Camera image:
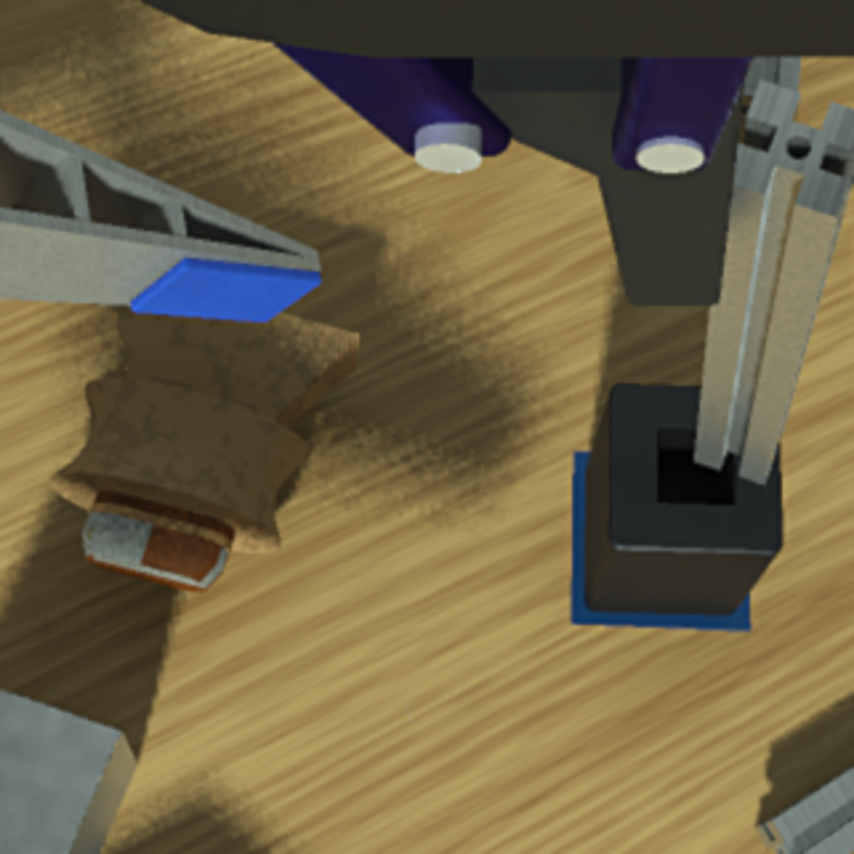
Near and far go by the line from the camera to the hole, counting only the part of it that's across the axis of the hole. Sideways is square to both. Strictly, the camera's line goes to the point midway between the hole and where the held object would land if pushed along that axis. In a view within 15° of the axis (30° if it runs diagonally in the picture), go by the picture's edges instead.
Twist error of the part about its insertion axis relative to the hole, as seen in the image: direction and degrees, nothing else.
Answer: clockwise 19°

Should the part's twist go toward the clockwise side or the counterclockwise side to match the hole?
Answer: counterclockwise

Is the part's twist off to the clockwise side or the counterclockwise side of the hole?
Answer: clockwise

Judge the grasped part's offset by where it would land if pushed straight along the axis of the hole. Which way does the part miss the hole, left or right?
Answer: right

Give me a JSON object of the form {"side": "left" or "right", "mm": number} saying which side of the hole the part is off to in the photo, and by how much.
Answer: {"side": "right", "mm": 3.8}

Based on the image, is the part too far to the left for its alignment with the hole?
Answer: No

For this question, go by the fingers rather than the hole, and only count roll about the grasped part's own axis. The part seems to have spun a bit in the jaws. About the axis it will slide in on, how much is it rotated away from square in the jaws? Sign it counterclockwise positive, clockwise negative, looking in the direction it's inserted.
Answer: -19°

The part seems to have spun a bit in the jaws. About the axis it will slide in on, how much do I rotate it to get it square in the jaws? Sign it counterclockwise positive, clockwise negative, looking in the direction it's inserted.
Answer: 19°

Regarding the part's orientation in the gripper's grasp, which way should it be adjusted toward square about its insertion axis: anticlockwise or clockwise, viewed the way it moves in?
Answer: Anticlockwise

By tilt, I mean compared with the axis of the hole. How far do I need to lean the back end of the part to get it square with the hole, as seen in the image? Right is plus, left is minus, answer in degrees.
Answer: 5°

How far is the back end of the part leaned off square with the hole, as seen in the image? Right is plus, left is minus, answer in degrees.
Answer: -5°

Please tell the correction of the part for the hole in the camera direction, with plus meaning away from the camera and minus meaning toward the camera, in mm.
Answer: -2.0 mm

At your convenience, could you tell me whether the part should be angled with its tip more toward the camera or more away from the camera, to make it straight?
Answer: Toward

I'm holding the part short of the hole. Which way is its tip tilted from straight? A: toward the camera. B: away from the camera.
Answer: B

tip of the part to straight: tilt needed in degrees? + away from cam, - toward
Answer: -7°
